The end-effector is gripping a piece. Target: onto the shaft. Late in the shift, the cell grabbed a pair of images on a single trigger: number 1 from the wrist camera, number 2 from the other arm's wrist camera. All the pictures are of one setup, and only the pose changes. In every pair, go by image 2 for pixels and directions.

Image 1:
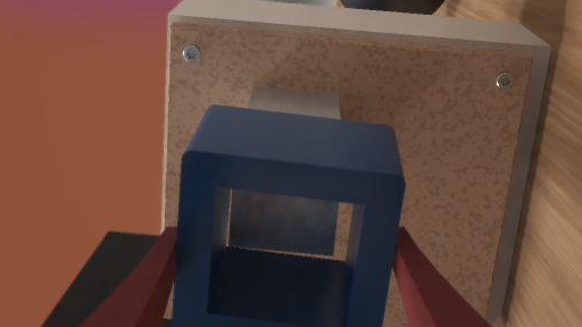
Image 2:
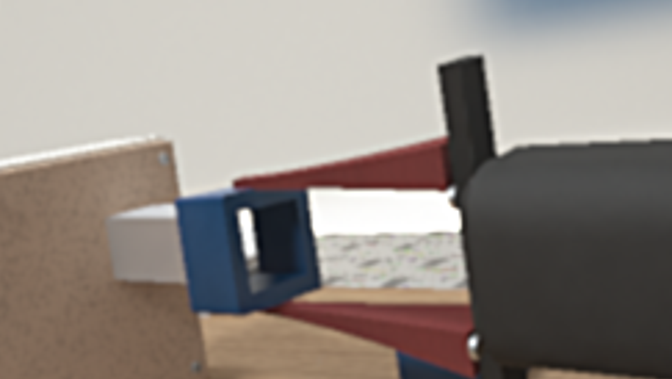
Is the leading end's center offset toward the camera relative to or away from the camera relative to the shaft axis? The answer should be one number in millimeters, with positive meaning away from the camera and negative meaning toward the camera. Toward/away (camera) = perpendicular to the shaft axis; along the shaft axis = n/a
1.7
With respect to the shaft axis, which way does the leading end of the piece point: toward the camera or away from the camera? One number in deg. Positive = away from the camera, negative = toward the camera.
2
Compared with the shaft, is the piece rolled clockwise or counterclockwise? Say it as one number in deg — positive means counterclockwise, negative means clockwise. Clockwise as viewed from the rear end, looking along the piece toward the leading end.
-1
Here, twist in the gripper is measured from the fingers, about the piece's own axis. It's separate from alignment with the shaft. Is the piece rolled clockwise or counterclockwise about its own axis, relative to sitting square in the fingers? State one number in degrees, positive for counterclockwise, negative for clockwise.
-6
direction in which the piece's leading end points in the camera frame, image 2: [-0.72, 0.09, 0.69]
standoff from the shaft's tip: 1.4 mm

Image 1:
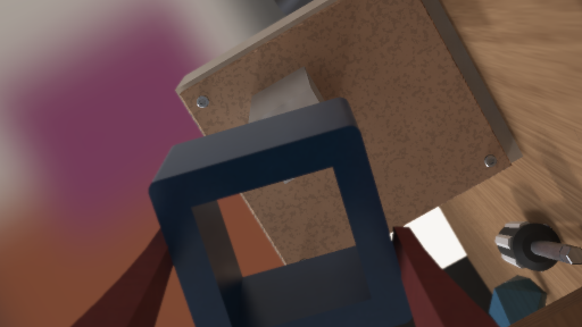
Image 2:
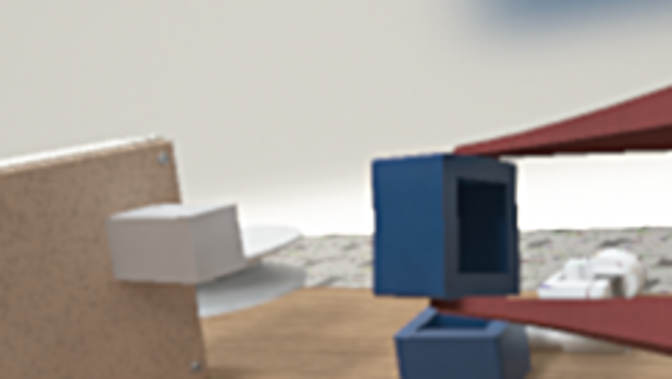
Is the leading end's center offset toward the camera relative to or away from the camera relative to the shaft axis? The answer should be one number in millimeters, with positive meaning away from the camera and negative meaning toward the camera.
5.2
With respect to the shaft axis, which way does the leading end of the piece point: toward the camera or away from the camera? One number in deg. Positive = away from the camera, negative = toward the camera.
0
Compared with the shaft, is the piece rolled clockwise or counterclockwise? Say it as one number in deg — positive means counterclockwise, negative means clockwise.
-14
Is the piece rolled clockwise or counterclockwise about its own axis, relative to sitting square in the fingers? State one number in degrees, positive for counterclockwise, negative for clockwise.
17
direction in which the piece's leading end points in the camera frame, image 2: [-0.74, 0.09, 0.67]
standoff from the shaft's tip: 65.1 mm
